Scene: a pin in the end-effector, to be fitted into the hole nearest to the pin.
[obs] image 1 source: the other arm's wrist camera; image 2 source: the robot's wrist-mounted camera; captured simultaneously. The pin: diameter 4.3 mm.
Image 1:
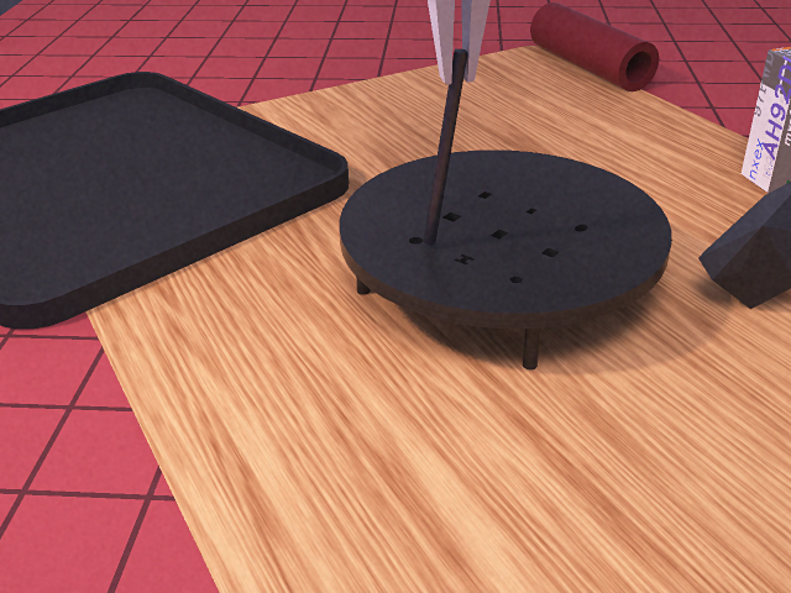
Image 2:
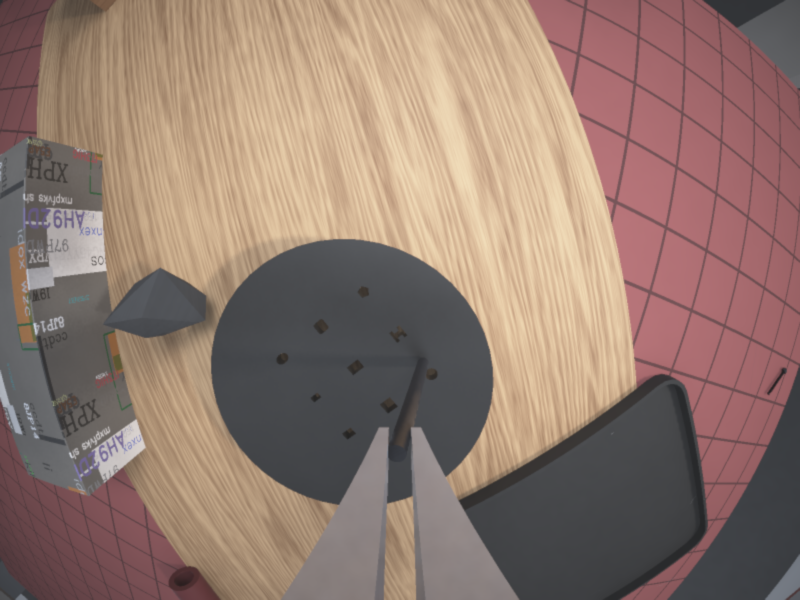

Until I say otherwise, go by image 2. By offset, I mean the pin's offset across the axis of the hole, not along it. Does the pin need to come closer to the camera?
No.
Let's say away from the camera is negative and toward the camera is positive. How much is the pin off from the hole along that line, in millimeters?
+6.0 mm
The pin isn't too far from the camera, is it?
No, it isn't.
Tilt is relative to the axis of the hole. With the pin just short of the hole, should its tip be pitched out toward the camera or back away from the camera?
Out toward the camera
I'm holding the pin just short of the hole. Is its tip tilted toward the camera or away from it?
Away from the camera.
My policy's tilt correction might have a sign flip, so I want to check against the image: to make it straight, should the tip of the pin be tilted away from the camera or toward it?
The tip should be tilted toward the camera.
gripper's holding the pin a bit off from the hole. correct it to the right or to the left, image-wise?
to the right
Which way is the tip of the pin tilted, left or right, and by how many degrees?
Right, 8 degrees
